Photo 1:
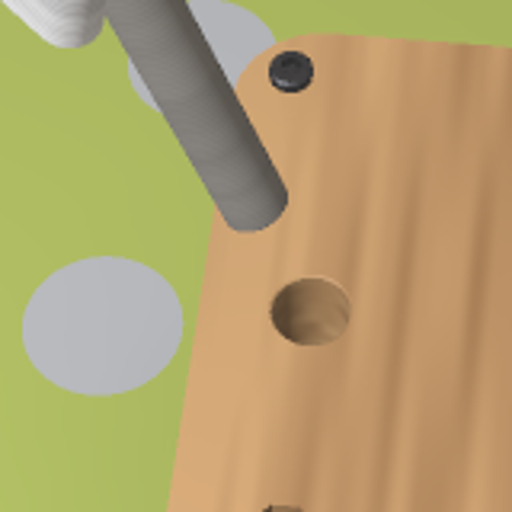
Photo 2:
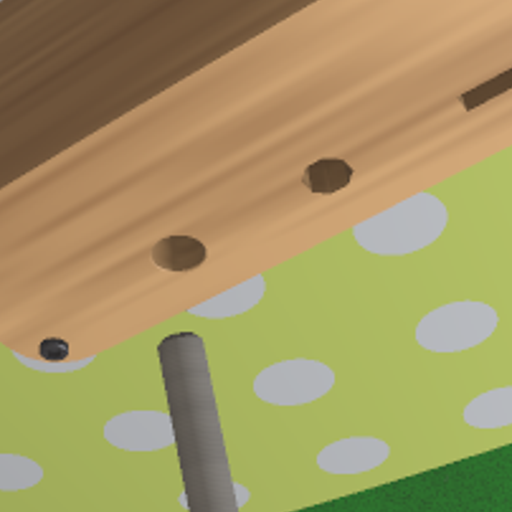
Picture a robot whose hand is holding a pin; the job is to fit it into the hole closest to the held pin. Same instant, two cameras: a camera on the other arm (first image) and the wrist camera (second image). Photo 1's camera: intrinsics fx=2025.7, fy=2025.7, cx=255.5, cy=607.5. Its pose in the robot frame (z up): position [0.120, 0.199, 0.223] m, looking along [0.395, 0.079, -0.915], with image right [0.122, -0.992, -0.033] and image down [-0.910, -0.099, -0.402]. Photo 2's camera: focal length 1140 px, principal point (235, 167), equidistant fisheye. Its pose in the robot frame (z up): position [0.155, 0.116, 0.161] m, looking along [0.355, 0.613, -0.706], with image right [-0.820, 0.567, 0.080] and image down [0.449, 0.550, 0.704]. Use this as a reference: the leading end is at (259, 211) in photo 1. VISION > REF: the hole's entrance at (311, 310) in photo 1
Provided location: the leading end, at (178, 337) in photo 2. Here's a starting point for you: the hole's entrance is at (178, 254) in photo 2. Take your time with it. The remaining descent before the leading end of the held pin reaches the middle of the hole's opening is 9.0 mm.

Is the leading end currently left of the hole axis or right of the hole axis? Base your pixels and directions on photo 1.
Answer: left
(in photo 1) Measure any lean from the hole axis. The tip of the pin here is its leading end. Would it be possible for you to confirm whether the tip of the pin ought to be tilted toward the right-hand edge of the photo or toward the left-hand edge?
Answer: It ought to be tilted toward the left-hand edge.
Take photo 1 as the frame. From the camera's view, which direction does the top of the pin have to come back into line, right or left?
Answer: Right
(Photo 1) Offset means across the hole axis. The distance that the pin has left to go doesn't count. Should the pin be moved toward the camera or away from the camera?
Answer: toward the camera
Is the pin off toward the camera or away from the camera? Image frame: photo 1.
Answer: away from the camera
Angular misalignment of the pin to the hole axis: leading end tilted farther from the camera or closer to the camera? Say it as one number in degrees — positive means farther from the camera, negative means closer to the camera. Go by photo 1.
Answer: -8
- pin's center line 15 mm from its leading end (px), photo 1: (195, 97)
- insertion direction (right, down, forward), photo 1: [0.03, 0.40, 0.92]
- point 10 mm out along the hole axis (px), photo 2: (181, 313)
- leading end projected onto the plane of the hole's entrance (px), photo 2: (175, 285)
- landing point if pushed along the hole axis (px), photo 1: (262, 267)
